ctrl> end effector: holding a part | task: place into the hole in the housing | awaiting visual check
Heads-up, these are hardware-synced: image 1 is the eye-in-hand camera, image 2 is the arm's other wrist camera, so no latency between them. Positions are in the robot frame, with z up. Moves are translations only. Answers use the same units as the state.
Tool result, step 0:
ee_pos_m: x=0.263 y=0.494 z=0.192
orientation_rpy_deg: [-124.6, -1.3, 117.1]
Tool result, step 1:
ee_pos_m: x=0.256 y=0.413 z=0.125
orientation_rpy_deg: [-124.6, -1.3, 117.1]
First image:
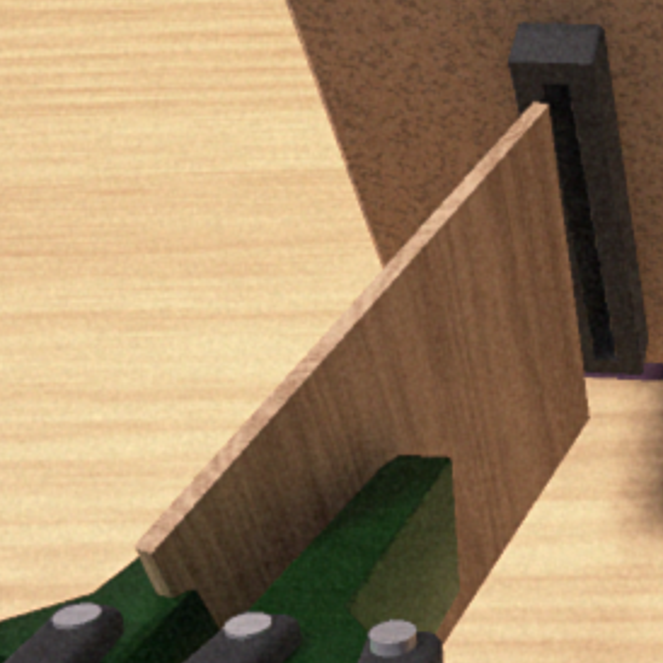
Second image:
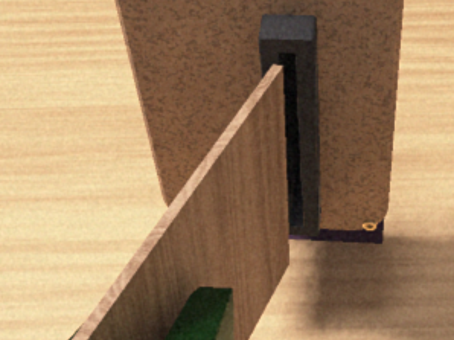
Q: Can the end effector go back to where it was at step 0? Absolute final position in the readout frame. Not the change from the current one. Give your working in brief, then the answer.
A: Now at x=0.256 y=0.413 z=0.125
Move by x=0.007 y=0.081 z=0.067
x: 0.256 + 0.007 = 0.263
y: 0.413 + 0.081 = 0.494
z: 0.125 + 0.067 = 0.192
=> x=0.263 y=0.494 z=0.192
